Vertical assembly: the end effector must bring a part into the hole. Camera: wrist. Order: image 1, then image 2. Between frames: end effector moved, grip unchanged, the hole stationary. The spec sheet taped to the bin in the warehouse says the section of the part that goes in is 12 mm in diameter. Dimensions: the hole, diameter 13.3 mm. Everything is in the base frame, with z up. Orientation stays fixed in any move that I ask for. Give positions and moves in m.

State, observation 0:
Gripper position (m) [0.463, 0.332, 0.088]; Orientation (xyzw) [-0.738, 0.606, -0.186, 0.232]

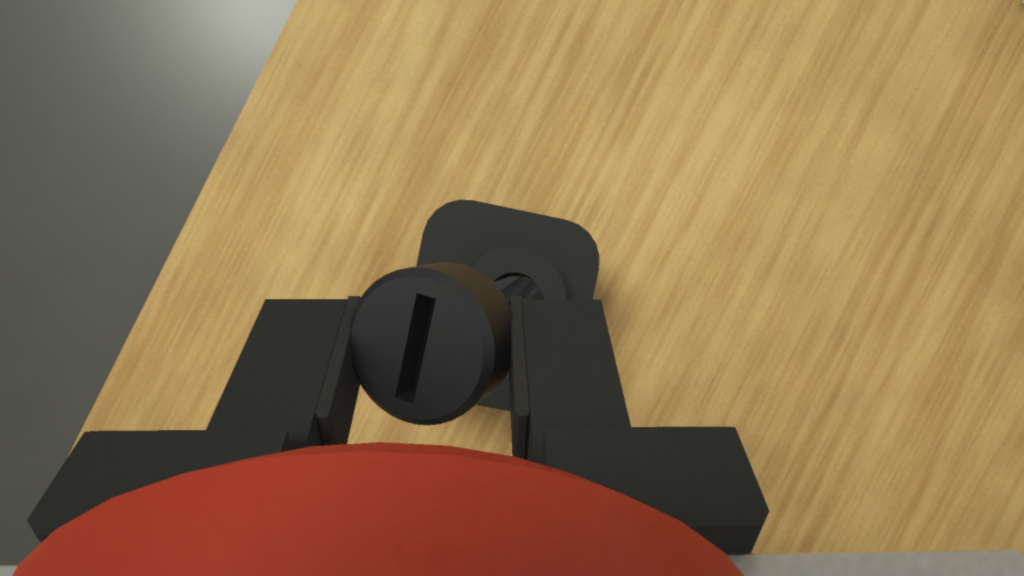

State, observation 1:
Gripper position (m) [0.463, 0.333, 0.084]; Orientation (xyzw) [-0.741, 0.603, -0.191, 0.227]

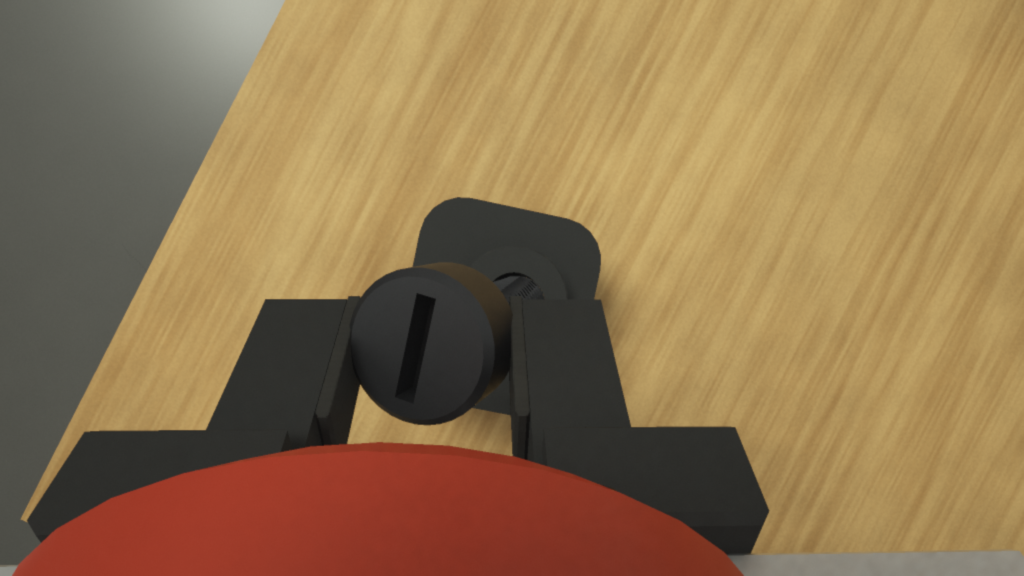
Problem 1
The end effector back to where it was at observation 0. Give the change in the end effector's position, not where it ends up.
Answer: [0.000, -0.001, 0.004]
